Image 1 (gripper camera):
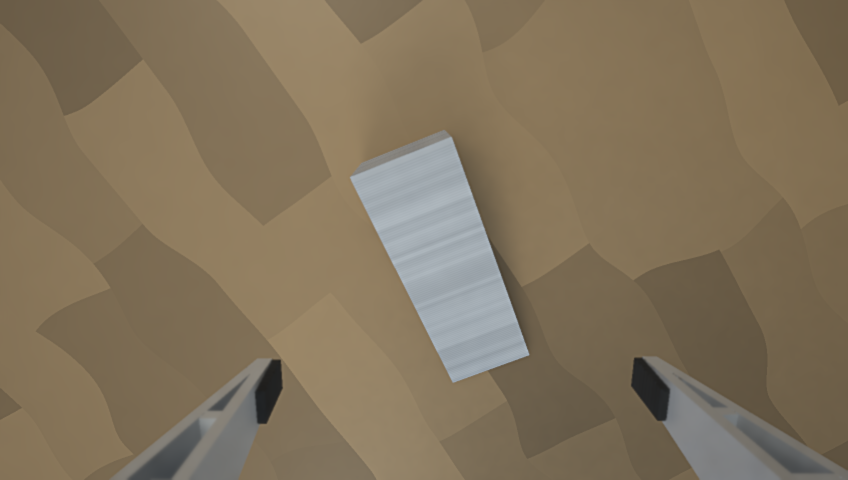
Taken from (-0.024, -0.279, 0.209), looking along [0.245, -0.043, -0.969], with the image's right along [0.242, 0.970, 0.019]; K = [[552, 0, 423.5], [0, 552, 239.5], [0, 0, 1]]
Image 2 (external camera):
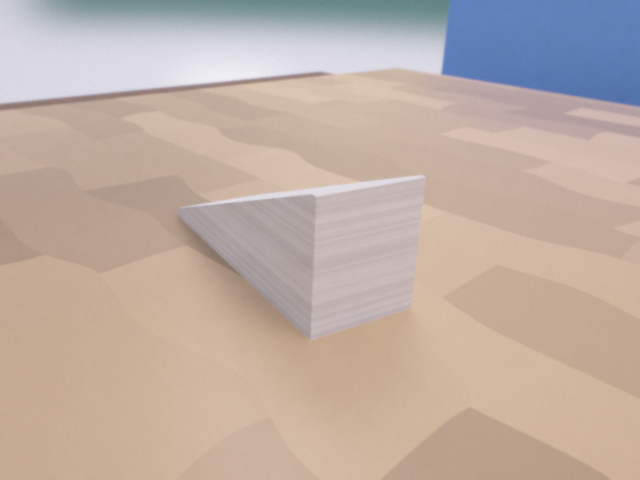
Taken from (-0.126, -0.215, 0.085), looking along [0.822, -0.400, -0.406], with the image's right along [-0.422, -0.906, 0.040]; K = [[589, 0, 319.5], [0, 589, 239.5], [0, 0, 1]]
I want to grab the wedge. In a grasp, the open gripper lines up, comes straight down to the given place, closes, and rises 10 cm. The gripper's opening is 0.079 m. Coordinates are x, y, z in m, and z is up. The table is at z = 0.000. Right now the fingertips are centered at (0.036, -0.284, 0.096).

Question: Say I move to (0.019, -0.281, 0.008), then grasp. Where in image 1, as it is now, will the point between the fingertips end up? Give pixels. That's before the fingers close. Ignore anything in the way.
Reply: (436, 215)

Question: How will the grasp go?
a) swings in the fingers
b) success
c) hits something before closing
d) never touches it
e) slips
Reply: b

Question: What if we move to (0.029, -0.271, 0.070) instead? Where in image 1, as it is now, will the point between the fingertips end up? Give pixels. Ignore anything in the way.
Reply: (490, 291)

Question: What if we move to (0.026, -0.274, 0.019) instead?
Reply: (459, 237)

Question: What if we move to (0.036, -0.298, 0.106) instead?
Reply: (394, 410)

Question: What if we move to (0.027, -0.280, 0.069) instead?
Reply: (454, 292)

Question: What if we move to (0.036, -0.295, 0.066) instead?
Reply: (408, 330)

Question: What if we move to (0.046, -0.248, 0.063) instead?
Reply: (577, 316)

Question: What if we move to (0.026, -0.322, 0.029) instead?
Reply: (325, 277)
